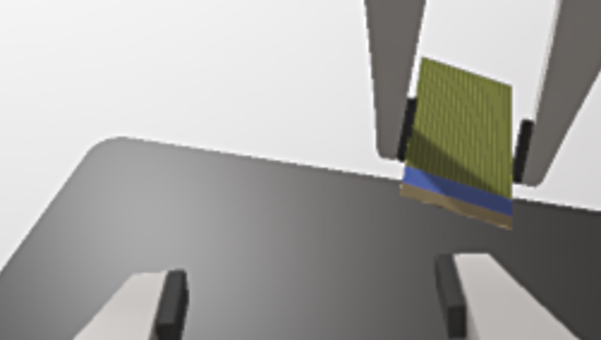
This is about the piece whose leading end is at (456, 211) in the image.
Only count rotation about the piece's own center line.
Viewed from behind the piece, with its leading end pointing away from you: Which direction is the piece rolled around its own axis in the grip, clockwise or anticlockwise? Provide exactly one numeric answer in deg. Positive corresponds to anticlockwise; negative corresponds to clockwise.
+8
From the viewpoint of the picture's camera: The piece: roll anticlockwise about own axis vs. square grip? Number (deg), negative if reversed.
-8
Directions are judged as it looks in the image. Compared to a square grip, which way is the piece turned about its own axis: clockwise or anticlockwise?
clockwise
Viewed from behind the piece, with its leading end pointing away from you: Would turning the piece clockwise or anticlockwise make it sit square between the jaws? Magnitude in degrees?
8° clockwise
